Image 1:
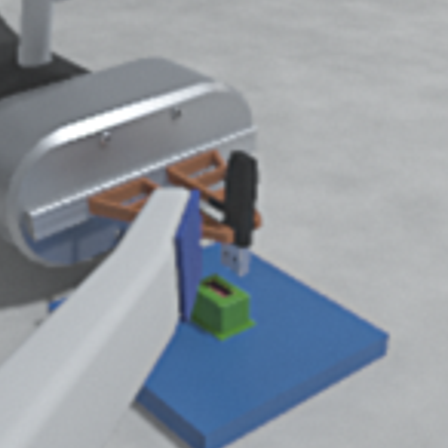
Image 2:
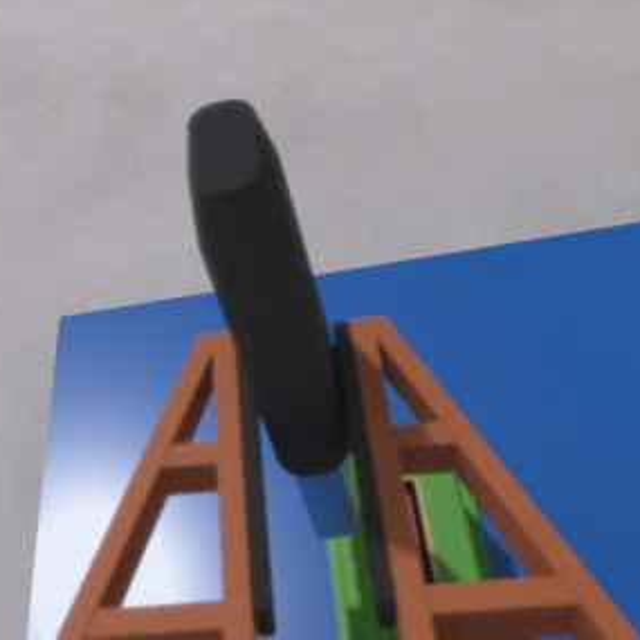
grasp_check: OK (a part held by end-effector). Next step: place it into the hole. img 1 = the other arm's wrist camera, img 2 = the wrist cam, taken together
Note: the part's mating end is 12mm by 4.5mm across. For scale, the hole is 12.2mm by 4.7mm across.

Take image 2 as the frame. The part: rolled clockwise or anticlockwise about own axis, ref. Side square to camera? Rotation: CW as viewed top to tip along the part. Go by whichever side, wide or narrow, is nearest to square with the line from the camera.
Clockwise
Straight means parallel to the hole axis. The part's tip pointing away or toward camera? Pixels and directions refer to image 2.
toward
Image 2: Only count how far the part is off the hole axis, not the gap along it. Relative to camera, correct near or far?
Near
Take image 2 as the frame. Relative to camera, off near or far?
Far
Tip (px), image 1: [234, 267]
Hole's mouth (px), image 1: [218, 288]
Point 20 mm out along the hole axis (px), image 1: [219, 243]
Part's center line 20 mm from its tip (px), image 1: [238, 222]
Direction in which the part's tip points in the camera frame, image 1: [-0.12, 0.85, 0.51]
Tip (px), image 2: [332, 484]
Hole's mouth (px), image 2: [402, 534]
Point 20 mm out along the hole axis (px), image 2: [379, 424]
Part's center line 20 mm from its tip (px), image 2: [292, 361]
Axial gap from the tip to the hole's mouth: 8 mm
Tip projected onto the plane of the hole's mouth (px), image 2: [343, 525]
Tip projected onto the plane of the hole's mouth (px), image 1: [233, 285]
